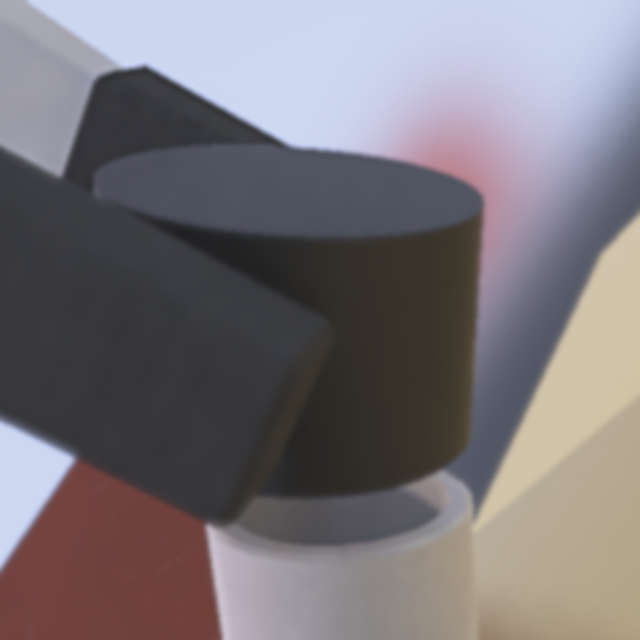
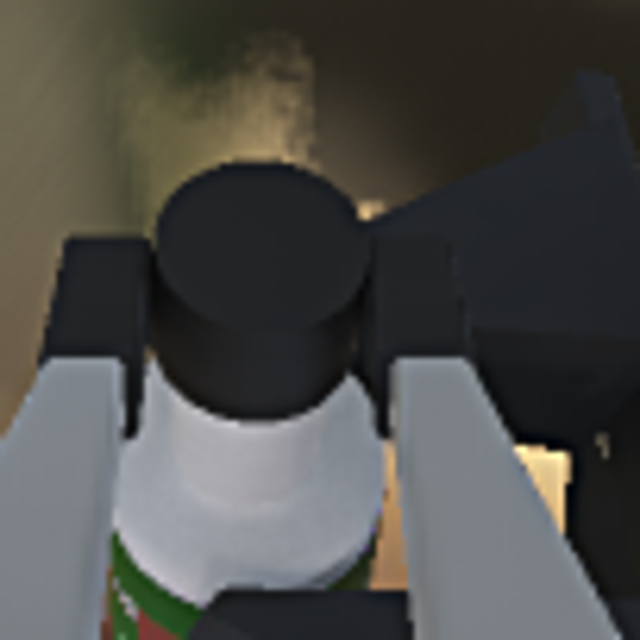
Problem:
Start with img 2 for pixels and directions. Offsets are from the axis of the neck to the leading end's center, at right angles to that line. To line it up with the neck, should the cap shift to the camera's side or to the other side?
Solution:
the other side
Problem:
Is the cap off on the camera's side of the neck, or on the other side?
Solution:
the camera's side
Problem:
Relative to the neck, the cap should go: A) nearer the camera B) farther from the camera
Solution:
B
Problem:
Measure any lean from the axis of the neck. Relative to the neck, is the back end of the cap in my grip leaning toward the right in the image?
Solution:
Yes
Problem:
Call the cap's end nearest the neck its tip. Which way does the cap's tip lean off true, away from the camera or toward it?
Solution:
Toward
